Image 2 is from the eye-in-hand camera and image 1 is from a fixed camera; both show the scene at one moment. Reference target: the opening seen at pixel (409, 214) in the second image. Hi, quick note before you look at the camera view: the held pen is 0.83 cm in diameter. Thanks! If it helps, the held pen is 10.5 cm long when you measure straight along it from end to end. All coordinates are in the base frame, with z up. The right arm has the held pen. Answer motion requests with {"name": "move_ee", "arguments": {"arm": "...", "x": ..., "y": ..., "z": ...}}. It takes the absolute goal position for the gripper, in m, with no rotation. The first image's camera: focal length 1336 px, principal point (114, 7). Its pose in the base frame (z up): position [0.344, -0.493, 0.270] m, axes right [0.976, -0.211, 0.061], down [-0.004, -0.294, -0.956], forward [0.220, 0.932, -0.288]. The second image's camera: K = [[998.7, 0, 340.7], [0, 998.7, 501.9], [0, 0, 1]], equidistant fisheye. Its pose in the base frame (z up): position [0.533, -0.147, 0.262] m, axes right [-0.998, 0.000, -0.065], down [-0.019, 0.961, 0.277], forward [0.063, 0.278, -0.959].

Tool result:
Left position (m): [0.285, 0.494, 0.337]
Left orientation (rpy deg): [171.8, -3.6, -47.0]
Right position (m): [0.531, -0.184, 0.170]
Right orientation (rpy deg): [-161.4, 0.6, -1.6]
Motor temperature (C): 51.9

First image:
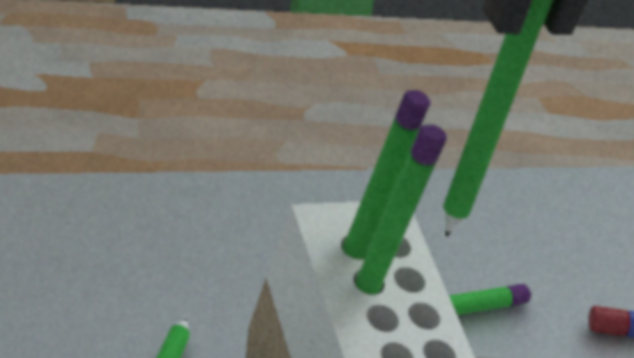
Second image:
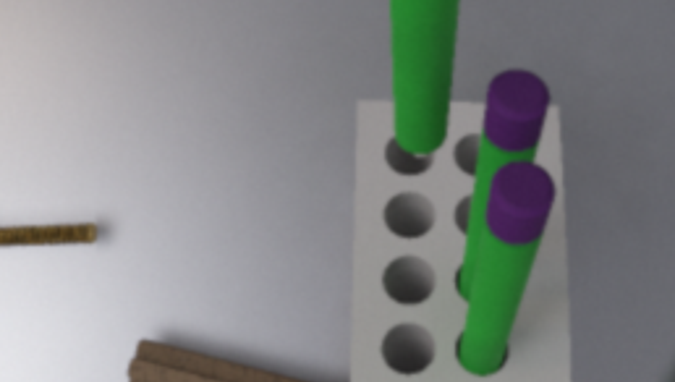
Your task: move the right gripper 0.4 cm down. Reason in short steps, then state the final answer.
Now at [0.531, -0.184, 0.170]
Move by [0.000, 0.000, -0.004]
x: 0.531 + 0.000 = 0.531
y: -0.184 + 0.000 = -0.184
z: 0.170 - 0.004 = 0.166
So: {"name": "move_ee", "arguments": {"arm": "right", "x": 0.531, "y": -0.184, "z": 0.166}}
